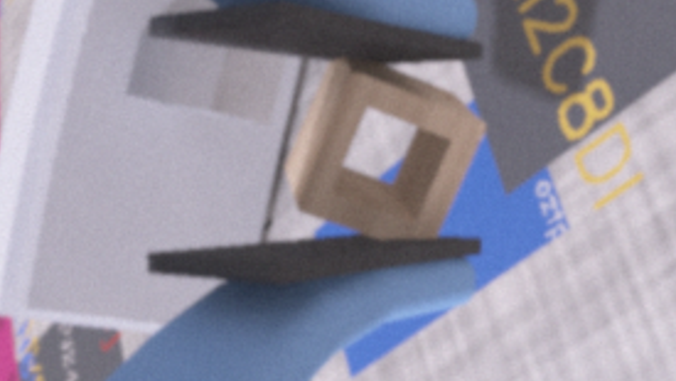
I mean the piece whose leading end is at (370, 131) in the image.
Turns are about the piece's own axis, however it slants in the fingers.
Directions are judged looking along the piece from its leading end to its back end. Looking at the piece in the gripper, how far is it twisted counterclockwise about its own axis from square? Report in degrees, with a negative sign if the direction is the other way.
20
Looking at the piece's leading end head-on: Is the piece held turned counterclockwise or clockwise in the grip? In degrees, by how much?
counterclockwise, 20°
